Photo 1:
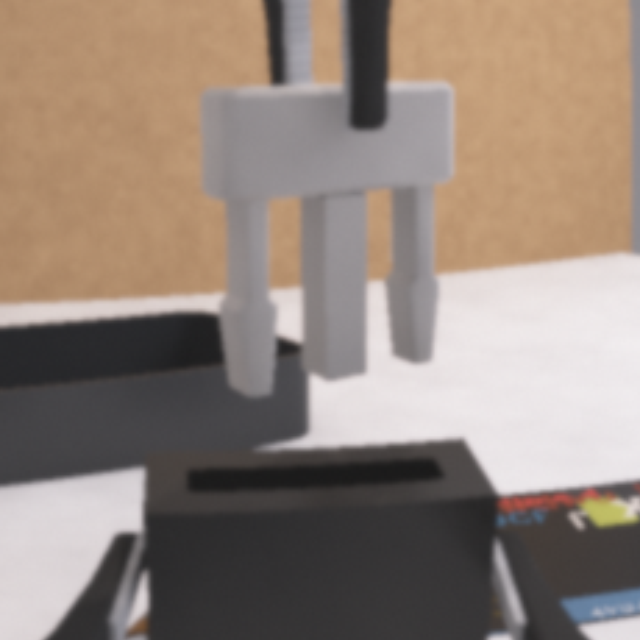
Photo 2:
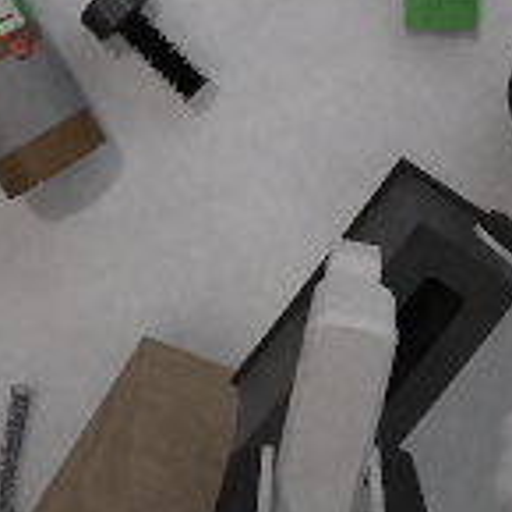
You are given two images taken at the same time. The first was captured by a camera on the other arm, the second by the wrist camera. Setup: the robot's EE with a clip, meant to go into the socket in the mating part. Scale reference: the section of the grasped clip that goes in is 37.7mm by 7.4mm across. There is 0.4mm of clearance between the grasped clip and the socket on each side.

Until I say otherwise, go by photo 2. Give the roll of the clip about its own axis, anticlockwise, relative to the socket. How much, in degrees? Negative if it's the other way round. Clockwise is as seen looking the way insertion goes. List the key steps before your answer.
Across its leading end, its midline runs from (309, 341) to (358, 350)
Matched to the socket, that would run from (313, 332) to (354, 359)
So it's rolled about 24° anticlockwise
Answer: 24

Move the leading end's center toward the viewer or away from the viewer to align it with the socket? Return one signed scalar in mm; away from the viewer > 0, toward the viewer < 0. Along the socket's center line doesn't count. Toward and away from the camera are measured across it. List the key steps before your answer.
Photo 2: leading end at (333, 345), socket at (377, 377)
Photo 1: leading end at (334, 373), socket at (315, 476)
Let g be the gap along the axis, d the offset away from photo 2's camera, and s the offset to the right in photo 2
s ≈ -6.1 mm
In photo 2 it looks -5.7 mm out along the axis: 0.41 g + 0.91 d + 0.03 s = -5.7
In photo 1 it looks 16.5 mm out along the axis: 0.89 g - 0.34 d - 0.3 s = 16.5
Solving: g = 12.1 mm, d = -11.5 mm
Answer: 11.5

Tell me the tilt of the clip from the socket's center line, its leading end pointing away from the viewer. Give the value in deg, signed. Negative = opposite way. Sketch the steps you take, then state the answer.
If it were straight, the clip would be seen about 23° from end-on
It's seen about 21° from end-on
Its tail end leans 23 - 21 = 2° toward the viewer, so its leading end points away from the viewer
Answer: 2

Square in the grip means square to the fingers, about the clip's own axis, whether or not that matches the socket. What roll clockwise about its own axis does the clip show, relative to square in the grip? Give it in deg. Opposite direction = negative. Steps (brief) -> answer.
Across its leading end, its midline runs from (309, 341) to (358, 350)
Square in the fingers, that would run from (309, 345) to (358, 346)
So it's rolled about 11° clockwise
Answer: 11

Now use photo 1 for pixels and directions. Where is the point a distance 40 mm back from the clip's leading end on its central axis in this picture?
(332, 124)

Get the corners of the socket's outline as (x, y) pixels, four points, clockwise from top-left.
(186, 468), (434, 456), (447, 479), (186, 492)

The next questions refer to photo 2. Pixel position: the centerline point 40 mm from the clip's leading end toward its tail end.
(322, 456)

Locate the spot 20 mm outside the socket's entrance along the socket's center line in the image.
(384, 431)

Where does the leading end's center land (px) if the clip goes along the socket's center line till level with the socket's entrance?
(331, 317)

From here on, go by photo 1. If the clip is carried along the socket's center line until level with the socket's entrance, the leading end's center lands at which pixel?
(334, 441)

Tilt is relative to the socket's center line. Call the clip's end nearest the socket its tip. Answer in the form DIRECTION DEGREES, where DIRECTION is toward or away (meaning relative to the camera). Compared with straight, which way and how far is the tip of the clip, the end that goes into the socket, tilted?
toward 4

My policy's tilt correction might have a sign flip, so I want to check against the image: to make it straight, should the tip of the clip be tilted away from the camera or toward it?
The tip should be tilted away from the camera.
